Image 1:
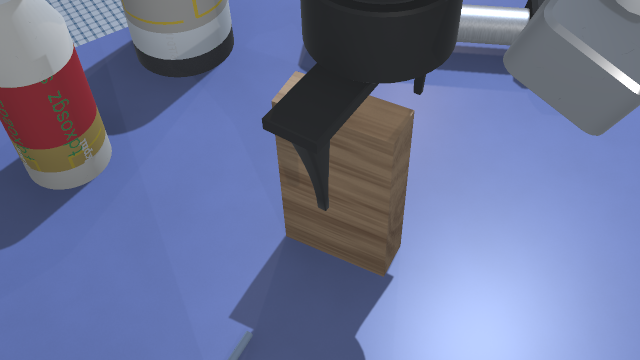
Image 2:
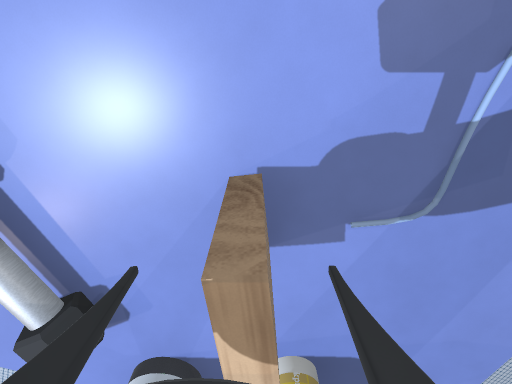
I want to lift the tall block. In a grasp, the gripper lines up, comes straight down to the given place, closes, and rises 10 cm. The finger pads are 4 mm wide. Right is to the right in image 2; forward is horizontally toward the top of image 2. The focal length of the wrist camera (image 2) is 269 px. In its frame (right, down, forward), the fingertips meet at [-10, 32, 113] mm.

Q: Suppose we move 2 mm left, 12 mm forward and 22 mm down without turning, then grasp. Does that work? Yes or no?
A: Yes

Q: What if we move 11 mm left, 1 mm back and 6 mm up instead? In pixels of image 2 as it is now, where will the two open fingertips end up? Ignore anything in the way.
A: [103, 282] and [303, 281]

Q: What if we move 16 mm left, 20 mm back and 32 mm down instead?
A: [139, 261] and [282, 260]

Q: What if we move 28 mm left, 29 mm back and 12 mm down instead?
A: [103, 300] and [261, 300]

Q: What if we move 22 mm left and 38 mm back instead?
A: [105, 334] and [274, 334]

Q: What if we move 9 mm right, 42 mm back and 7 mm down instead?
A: [174, 329] and [333, 328]

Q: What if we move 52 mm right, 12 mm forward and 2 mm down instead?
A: [262, 243] and [458, 242]
